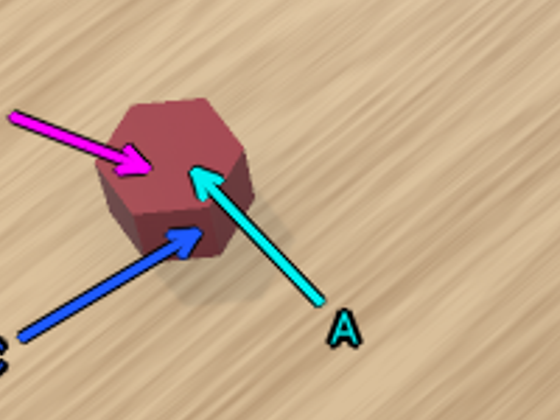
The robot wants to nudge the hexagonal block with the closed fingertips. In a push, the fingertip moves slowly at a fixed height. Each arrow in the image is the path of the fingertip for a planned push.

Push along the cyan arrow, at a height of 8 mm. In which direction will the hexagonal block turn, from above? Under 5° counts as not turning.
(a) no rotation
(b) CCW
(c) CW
b
